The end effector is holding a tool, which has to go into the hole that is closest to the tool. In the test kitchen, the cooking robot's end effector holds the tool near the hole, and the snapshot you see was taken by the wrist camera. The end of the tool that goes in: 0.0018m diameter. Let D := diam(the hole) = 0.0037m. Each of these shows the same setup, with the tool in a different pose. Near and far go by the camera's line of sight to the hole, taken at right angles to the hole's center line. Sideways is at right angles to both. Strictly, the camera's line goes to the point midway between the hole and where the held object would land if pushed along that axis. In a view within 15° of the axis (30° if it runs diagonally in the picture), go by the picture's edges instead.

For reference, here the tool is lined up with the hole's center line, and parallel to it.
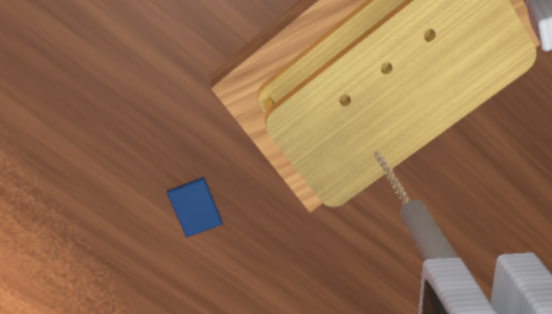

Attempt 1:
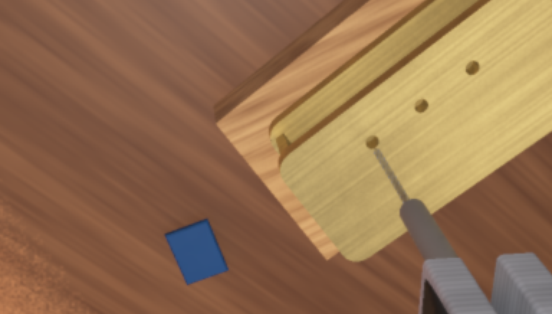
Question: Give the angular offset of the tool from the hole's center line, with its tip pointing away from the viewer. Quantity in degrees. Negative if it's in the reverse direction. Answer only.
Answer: 0

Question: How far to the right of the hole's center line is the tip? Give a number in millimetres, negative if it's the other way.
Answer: -0.2

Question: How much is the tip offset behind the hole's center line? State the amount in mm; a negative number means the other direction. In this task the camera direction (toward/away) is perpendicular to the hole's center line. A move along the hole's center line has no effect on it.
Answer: 0.1
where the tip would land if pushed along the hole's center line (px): (371, 143)

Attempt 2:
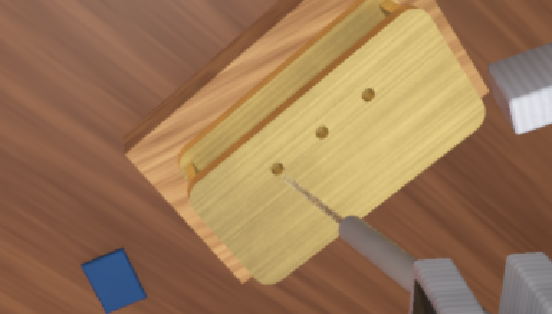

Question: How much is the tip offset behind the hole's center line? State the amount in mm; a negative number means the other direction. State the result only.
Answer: -2.5
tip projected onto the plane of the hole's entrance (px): (273, 161)

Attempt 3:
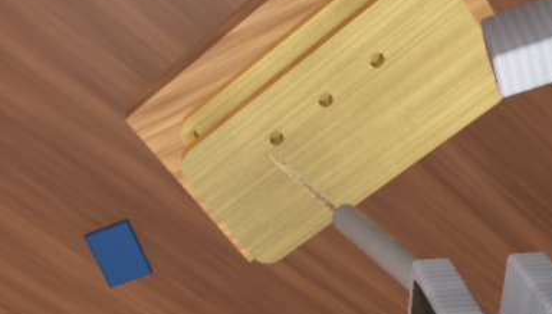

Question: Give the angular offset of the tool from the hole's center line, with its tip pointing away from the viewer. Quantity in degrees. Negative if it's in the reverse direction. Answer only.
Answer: -6

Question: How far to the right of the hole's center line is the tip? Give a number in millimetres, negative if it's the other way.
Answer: -2.7

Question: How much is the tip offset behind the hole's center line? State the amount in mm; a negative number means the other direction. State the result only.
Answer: 3.6
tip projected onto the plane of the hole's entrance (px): (270, 154)

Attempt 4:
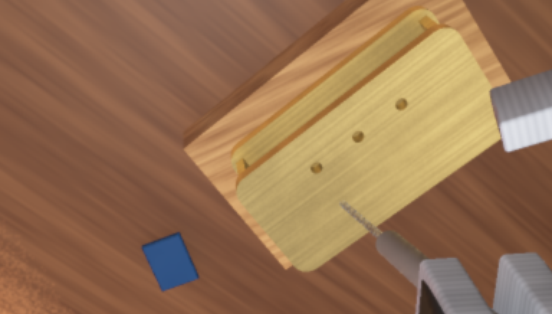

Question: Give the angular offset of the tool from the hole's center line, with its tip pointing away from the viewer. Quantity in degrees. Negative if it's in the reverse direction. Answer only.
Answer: 6

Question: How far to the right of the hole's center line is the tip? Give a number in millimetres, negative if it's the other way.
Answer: 2.5

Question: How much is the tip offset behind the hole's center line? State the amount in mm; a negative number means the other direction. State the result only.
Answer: -2.2
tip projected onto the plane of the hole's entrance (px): (321, 158)

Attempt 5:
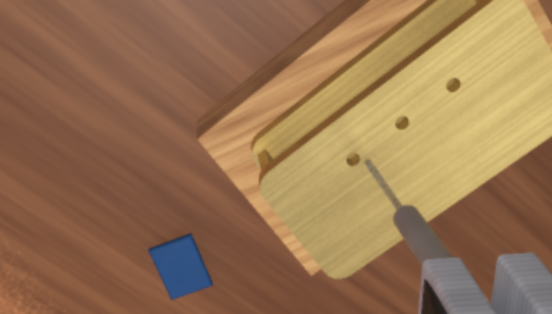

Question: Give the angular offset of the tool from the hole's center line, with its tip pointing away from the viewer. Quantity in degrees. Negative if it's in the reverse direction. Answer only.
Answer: 0

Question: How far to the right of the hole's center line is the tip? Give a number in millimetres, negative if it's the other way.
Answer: 2.9
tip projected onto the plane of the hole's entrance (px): (365, 159)

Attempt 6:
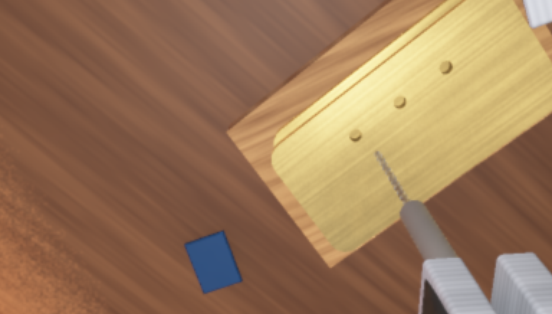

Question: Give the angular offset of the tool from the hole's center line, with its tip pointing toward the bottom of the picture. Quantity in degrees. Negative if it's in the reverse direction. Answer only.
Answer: -9

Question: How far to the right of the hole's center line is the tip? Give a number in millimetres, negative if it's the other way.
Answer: 3.6

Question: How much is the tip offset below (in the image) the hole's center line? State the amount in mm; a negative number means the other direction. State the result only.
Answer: -0.3
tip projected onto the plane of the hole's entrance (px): (367, 134)

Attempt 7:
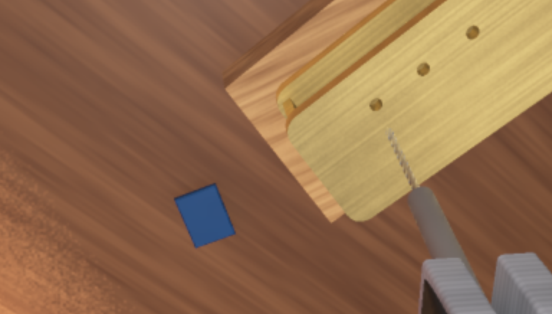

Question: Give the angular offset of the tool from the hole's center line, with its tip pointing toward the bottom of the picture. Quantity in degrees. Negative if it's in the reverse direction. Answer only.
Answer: -3

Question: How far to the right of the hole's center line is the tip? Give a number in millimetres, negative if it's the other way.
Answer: -1.0
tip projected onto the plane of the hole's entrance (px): (372, 104)
